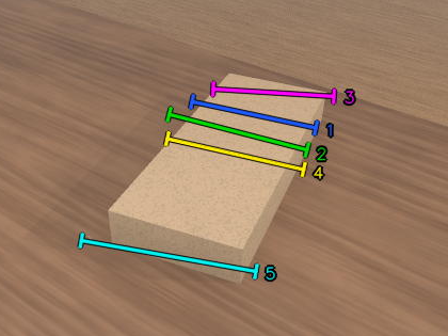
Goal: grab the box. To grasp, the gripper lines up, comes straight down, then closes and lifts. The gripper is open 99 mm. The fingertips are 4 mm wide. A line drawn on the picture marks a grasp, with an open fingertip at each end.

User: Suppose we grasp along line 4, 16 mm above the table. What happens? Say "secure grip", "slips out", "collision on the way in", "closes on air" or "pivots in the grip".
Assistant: secure grip
